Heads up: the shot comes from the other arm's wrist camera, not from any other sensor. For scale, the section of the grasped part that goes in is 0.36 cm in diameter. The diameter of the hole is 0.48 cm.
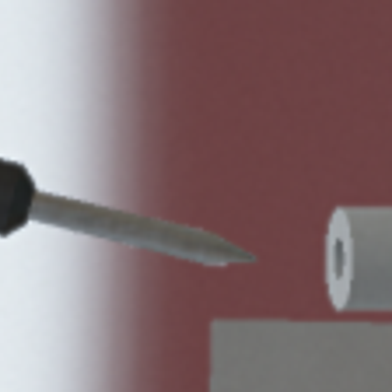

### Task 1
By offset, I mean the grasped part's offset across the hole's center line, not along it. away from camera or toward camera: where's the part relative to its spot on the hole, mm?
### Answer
away from camera, 3 mm
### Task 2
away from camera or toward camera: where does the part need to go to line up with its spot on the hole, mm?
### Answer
toward camera, 3 mm
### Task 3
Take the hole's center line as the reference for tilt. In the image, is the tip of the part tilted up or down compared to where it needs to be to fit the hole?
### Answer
down
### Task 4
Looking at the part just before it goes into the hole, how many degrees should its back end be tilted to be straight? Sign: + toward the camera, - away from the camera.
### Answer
+7°
